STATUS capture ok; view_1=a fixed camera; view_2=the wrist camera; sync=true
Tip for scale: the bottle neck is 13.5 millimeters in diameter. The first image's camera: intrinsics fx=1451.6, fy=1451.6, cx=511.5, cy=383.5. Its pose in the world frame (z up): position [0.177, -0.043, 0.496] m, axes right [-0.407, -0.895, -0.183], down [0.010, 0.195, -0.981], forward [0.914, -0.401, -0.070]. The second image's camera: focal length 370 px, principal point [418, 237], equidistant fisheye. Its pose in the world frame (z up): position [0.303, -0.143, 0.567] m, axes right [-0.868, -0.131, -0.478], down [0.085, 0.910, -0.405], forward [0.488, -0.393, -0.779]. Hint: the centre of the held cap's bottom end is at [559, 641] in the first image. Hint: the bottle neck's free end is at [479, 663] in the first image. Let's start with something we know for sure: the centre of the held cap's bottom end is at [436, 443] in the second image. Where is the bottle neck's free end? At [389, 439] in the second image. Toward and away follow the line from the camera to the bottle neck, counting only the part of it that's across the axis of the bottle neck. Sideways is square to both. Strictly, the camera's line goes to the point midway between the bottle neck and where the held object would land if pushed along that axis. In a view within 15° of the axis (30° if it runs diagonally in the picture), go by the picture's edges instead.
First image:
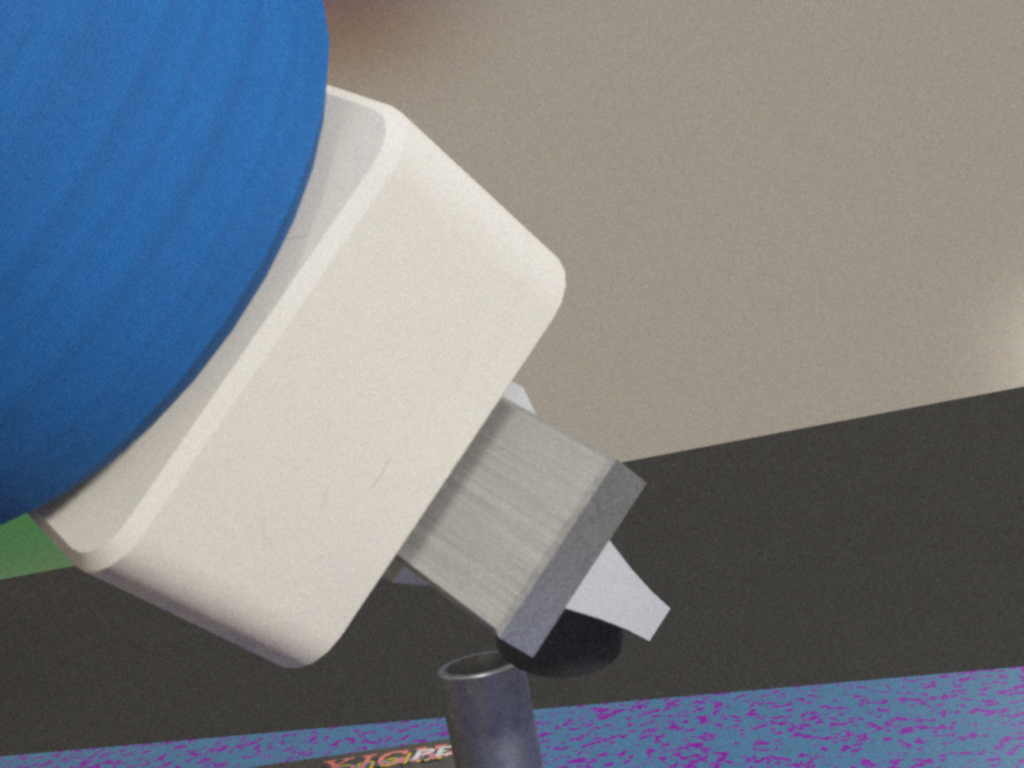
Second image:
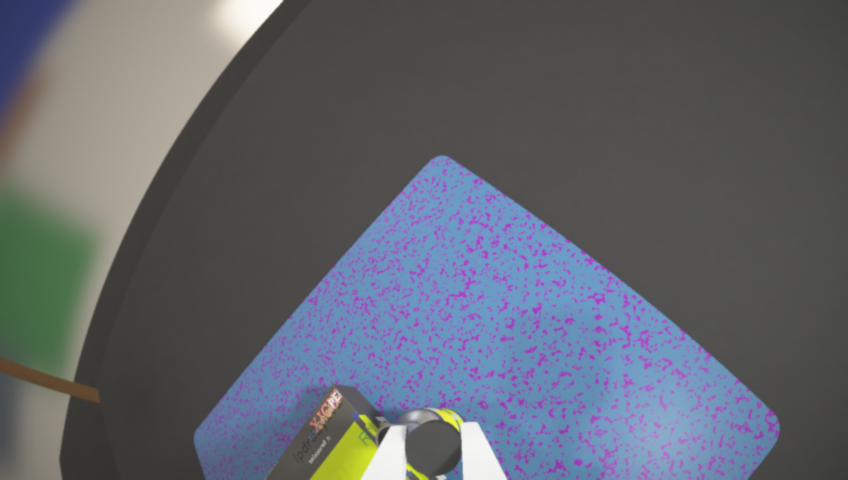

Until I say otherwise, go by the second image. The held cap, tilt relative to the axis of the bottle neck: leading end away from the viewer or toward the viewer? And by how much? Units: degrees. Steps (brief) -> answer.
Leading end at [436, 443]
10 mm back along its center line: [434, 447]
If it were straight, that would be at [423, 445]
The difference has a component of 9.9 px toward the viewer
At about 2.73 px/mm, that's 9.9 / 2.73 = 3.6 mm
Its tail end leans asin(3.6 / 10) = 21° that way, so its leading end points away from the viewer
Answer: 21° away
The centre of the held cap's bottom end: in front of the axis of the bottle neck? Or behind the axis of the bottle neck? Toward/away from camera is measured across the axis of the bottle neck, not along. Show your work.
The second image: leading end at [436, 443], bottle neck at [389, 439]
The first image: leading end at [559, 641], bottle neck at [479, 663]
Let g be the gap along the axis, d the offset away from the second image's camera, and s the offset downward in the second image
s ≈ 3.6 mm
In the second image it looks -16.4 mm out along the axis: 0.55 g + 0.84 d - 0.02 s = -16.4
In the first image it looks 0.8 mm out along the axis: 0.97 g + 0.2 d - 0.15 s = 0.8
Solving: g = 6.2 mm, d = -23.5 mm
Answer: In front
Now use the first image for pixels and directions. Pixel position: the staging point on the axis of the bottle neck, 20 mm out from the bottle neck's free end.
[455, 537]
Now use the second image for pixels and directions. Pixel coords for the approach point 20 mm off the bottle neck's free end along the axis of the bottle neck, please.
[358, 441]
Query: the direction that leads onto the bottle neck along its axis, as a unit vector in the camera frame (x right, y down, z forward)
[0.48, 0.41, 0.78]
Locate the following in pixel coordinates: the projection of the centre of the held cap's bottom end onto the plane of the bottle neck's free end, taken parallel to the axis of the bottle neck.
[444, 442]
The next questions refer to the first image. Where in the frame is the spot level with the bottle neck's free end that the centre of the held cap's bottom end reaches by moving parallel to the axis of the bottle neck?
[567, 684]
